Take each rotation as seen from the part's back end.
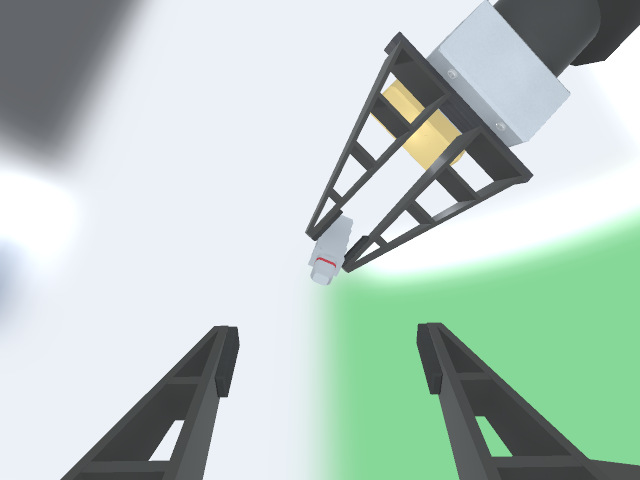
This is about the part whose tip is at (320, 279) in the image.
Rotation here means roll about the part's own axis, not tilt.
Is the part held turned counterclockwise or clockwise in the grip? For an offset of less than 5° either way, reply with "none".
Clockwise
